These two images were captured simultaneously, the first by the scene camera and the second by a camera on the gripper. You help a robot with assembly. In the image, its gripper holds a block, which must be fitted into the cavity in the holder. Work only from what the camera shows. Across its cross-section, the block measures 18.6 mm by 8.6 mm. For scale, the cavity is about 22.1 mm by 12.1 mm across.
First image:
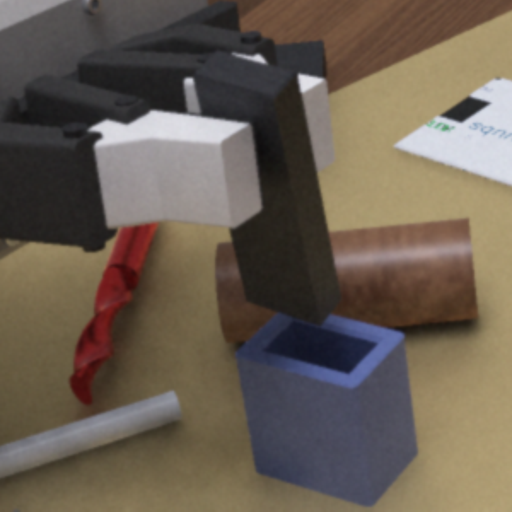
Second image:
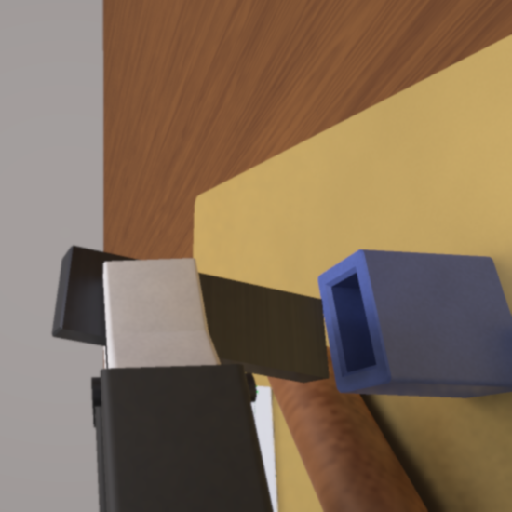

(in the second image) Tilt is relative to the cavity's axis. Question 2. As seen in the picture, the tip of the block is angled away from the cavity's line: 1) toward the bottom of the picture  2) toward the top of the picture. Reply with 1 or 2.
1

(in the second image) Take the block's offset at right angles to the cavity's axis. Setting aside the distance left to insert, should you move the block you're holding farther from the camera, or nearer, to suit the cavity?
Farther

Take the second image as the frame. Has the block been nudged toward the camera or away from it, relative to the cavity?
Toward it

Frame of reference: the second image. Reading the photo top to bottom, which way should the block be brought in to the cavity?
Toward the top

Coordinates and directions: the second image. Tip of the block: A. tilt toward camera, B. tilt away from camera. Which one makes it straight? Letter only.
A

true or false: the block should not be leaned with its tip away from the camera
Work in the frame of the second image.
true
